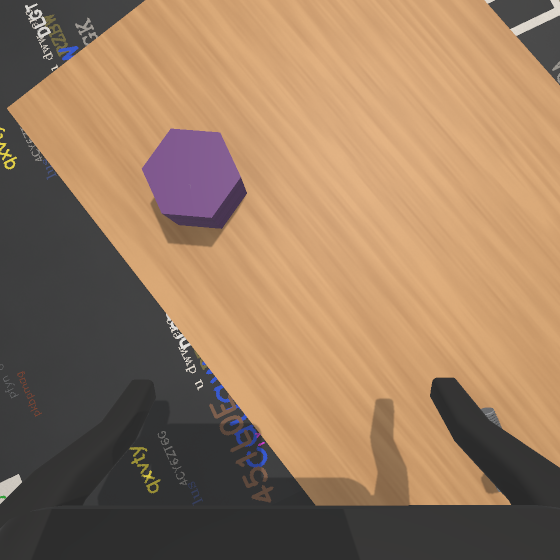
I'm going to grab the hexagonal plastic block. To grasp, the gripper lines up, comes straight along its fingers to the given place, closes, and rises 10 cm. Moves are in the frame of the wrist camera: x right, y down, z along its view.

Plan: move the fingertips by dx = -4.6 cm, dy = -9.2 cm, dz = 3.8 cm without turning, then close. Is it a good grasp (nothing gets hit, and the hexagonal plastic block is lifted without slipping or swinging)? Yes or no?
Yes

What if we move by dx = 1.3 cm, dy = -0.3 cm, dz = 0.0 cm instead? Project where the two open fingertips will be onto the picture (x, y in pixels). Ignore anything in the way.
(188, 382) and (465, 380)

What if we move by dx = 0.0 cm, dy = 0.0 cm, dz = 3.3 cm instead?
(178, 369) and (402, 367)

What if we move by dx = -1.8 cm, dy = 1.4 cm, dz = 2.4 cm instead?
(132, 404) and (368, 403)

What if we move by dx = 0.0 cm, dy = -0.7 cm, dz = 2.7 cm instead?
(174, 357) and (406, 355)
